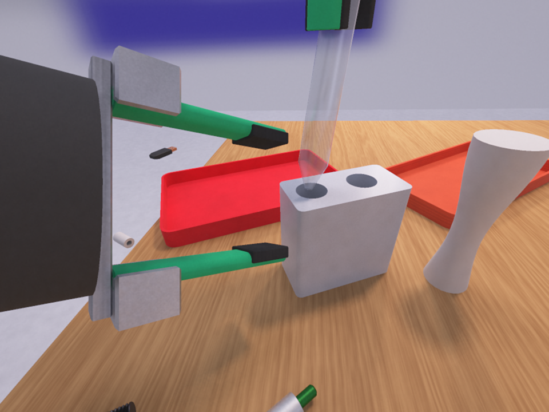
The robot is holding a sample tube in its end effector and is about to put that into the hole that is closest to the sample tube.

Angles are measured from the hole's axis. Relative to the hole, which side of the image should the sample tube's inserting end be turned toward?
Right

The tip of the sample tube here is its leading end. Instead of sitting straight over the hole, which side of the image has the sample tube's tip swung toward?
Left

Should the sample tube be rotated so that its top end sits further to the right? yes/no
no

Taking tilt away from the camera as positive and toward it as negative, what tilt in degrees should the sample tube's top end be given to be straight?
-17°

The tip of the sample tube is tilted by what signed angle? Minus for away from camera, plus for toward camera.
+17°

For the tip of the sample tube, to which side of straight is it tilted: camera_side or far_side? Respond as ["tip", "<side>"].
["tip", "camera_side"]

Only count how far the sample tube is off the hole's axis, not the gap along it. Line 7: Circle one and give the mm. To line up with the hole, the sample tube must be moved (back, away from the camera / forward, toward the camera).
Back, away from the camera, 3 mm

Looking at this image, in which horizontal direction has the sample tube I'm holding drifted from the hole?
To the left.

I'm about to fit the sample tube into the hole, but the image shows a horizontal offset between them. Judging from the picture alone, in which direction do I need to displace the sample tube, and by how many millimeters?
Right, 2 mm.
